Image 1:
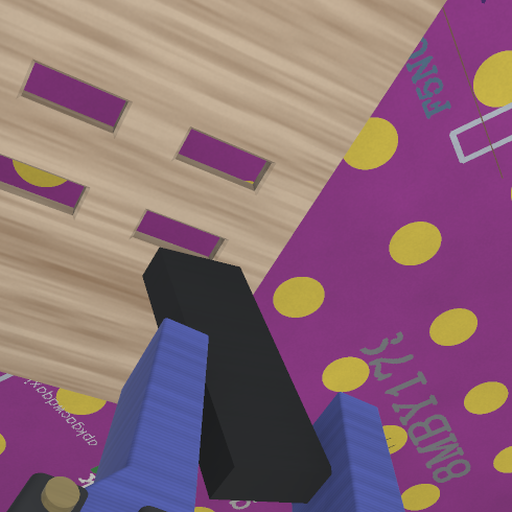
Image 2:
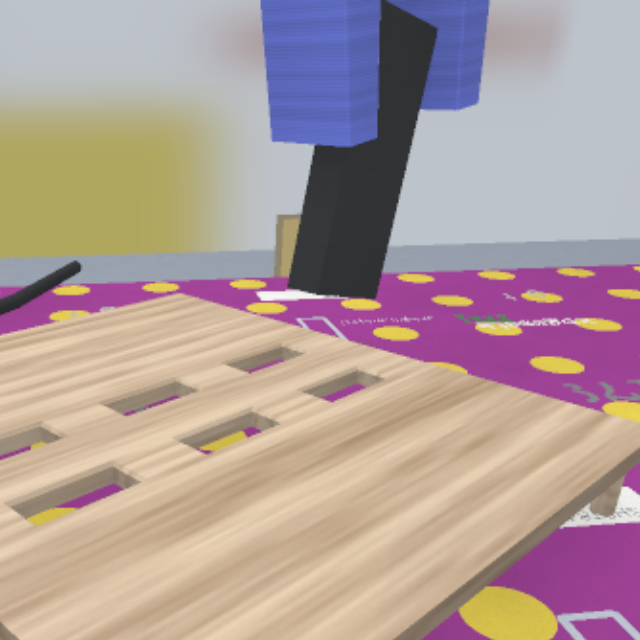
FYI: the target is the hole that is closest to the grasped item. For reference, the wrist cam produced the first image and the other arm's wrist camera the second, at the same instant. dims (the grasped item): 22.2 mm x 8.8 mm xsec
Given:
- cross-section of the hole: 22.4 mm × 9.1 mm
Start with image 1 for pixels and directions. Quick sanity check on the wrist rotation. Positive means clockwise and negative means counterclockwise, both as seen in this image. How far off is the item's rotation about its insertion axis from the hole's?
2°
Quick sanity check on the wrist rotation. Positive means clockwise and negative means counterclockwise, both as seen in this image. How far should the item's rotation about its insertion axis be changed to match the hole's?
-2°
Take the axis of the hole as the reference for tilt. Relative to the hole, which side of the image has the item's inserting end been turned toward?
Left
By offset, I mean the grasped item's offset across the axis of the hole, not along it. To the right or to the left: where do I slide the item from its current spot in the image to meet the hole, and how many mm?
To the left, 2.6 mm
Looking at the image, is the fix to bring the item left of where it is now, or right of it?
The fix is to bring it left.
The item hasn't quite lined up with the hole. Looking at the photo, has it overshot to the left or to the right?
It has overshot to the right.
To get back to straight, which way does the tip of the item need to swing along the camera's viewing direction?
Away from the camera
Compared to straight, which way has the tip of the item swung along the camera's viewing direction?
Toward the camera
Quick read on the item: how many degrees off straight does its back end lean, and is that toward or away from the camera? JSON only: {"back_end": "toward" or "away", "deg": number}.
{"back_end": "away", "deg": 6}
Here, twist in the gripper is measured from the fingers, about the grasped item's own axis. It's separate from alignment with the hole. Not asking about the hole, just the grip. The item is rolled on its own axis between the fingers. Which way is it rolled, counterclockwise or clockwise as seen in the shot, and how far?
Clockwise, 2°
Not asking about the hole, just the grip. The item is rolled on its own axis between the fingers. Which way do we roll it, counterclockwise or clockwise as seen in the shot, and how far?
Counterclockwise, 2°
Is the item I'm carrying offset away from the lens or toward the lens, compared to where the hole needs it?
It's offset toward the lens.
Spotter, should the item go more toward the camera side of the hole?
No
